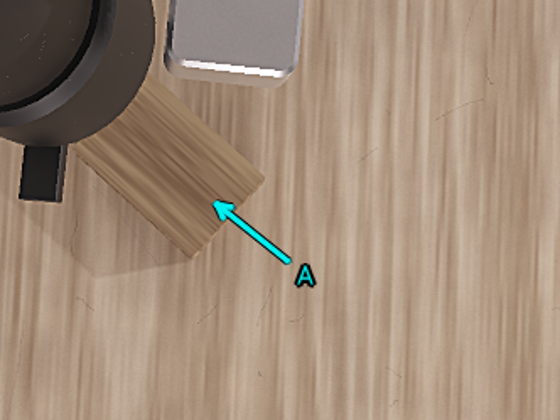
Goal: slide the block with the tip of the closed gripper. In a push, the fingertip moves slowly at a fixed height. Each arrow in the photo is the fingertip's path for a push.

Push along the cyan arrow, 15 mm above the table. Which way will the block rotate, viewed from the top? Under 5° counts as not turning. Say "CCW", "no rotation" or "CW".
no rotation
